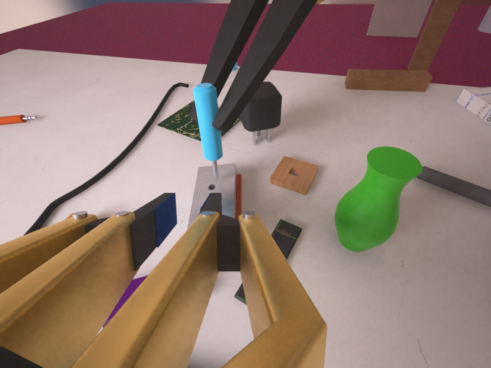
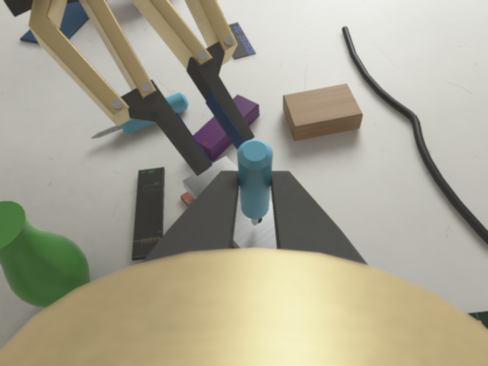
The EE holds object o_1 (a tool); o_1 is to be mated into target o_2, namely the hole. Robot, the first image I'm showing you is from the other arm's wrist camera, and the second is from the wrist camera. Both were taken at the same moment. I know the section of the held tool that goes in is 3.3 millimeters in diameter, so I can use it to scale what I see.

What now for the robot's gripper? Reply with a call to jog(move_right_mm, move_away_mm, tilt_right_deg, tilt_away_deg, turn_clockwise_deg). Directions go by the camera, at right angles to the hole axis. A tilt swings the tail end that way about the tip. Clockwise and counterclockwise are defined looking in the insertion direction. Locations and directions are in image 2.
jog(0.9, 4.7, 0, 9, 0)
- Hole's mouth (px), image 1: [211, 187]
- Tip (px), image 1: [217, 181]
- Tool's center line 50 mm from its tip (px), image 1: [207, 111]
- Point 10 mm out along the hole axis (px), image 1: [208, 176]
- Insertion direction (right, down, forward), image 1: [0.13, 0.68, 0.72]
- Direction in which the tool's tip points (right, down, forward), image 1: [0.03, 0.77, 0.63]
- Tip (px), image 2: [254, 225]
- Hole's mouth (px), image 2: [256, 218]
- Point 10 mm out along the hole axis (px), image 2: [257, 207]
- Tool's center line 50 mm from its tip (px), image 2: [255, 172]
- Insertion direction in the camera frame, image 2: [0.01, 0.62, 0.79]
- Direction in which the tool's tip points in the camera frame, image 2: [0.02, 0.48, 0.88]
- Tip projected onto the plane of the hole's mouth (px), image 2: [254, 227]
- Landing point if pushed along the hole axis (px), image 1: [217, 183]
